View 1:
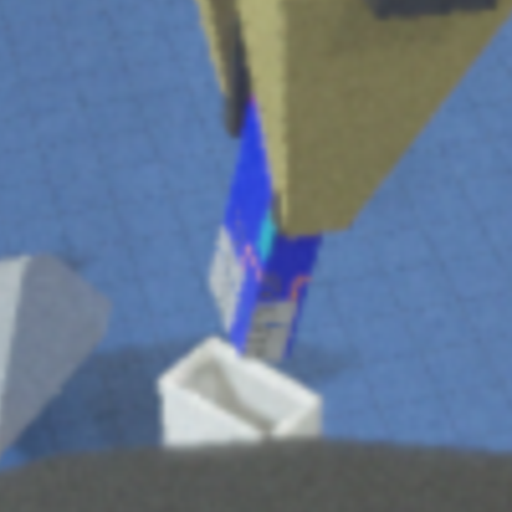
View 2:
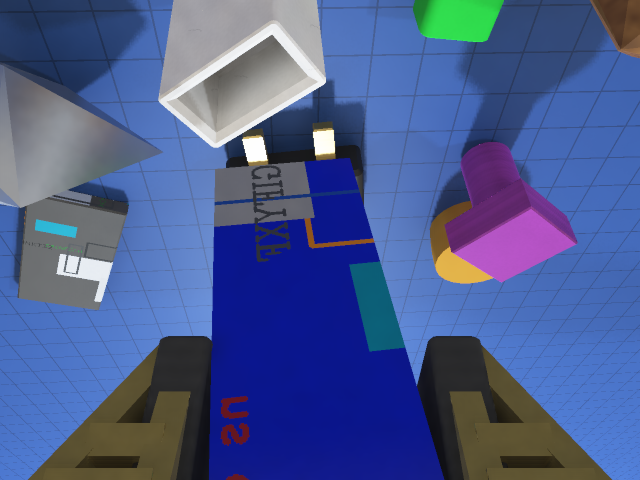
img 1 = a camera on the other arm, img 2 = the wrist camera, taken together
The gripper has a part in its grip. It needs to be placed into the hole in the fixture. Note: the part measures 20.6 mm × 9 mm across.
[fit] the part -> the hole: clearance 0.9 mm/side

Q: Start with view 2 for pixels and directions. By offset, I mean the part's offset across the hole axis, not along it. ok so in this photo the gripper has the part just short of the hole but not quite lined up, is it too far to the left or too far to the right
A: too far to the right
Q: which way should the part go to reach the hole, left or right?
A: left
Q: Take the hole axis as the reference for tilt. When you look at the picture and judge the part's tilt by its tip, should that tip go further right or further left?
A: The tip should go further right.
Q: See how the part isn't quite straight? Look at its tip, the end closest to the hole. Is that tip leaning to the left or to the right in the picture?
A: Left
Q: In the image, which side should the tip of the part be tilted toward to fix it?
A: Right
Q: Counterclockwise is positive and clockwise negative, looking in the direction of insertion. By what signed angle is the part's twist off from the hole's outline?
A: -34°
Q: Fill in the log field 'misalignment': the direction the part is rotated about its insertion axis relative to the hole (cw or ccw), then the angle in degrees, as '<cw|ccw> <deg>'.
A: cw 34
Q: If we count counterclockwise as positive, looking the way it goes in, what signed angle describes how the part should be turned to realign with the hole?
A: 34°
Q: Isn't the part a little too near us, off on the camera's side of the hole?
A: Yes
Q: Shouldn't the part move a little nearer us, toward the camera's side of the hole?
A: No
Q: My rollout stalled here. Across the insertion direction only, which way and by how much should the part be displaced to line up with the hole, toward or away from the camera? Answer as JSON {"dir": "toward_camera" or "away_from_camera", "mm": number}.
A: {"dir": "away_from_camera", "mm": 1}
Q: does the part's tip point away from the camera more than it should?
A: yes
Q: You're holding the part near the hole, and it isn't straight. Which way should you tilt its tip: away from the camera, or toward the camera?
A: toward
